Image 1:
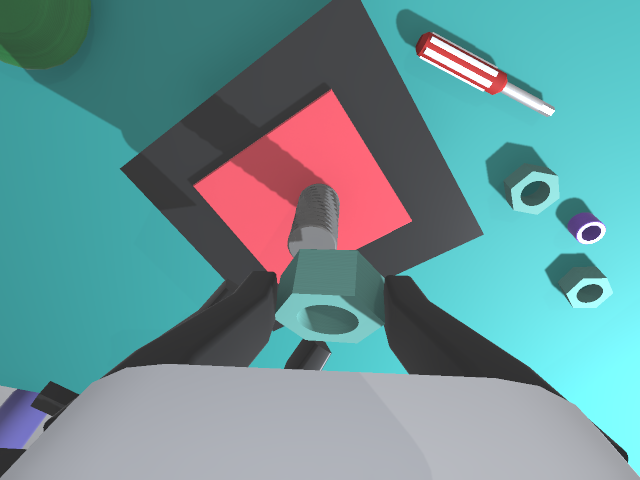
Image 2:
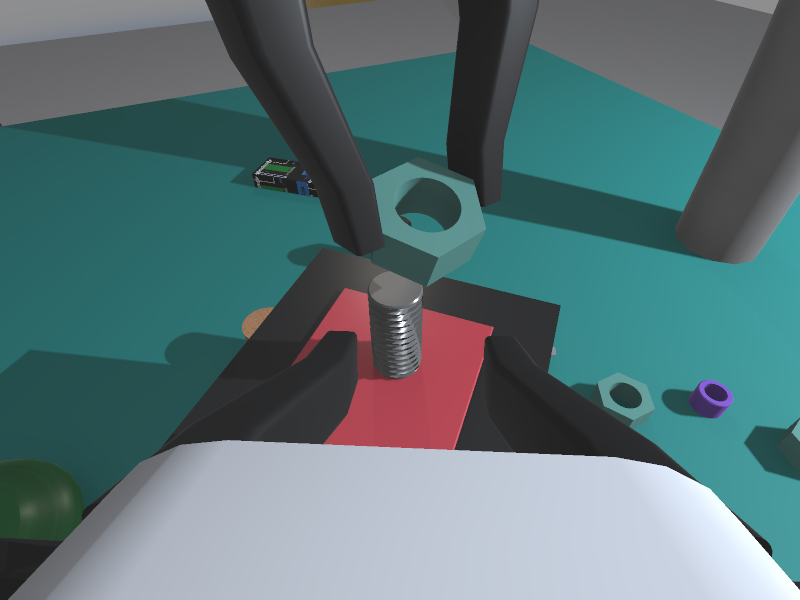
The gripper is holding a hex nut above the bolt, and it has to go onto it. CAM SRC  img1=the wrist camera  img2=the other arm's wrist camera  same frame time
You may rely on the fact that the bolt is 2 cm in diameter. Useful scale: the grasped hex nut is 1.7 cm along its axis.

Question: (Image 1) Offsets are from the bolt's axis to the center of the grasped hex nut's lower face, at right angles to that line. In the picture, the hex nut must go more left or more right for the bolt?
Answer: More left
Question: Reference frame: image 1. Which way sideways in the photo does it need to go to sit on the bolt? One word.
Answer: left
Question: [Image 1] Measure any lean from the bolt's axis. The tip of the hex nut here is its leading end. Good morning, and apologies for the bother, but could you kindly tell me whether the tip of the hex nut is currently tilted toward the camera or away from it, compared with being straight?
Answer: Toward
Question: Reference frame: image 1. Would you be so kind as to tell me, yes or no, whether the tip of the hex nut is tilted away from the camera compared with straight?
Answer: No
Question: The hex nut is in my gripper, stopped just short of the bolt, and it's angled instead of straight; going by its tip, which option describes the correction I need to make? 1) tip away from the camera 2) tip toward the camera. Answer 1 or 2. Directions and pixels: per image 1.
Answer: 1
